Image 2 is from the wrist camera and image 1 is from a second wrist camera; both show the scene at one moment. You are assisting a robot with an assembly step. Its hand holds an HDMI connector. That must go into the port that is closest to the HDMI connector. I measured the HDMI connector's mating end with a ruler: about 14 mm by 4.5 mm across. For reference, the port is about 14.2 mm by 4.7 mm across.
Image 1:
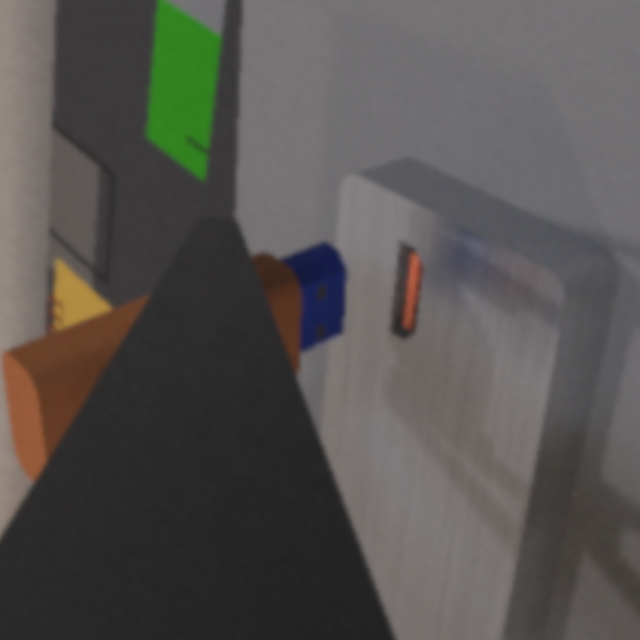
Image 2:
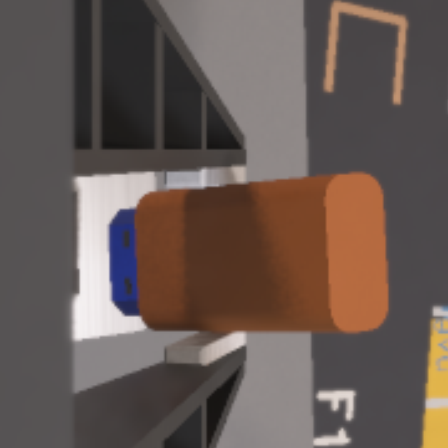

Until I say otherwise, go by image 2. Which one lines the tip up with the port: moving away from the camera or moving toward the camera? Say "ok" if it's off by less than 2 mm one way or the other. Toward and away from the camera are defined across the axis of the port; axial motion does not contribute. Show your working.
Image 2: tip at (123,262), port at (62,244)
Image 1: tip at (336,293), port at (406,293)
Let g be the gap along the axis, d the offset away from image 2's camera, and s the offset downward in image 2
s ≈ 1.6 mm
In image 2 it looks 7.8 mm out along the axis: 0.48 g + 0.88 d - 0.01 s = 7.8
In image 1 it looks 8.4 mm out along the axis: 0.76 g + 0.42 d - 0.5 s = 8.4
Solving: g = 10.3 mm, d = 3.3 mm
Answer: Toward

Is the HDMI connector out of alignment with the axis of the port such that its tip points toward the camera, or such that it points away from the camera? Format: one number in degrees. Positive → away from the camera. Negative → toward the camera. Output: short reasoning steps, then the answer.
Tip at (123,262)
30 mm back along its center line: (270,255)
If it were straight, that would be at (260,275)
The difference has a component of 8.2 px away from the camera
At about 6.99 px/mm, that's 8.2 / 6.99 = 1.2 mm
Its back end leans asin(1.2 / 30) = 2° that way, so its tip points toward the camera
Answer: -2

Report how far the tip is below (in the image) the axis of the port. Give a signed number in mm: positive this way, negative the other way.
+1.6

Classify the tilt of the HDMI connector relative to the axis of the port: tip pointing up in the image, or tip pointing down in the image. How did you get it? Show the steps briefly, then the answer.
Tip at (123,262)
30 mm back along its center line: (270,255)
If it were straight, that would be at (260,275)
The difference has a component of 21.0 px up in the image
At about 8.48 px/mm, that's 21.0 / 8.48 = 2.5 mm
Its back end leans asin(2.5 / 30) = 5° that way, so its tip points down in the image
Answer: Down
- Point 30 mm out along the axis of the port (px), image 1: (231,364)
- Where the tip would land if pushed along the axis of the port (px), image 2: (82,258)
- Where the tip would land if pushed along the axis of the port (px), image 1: (392,271)
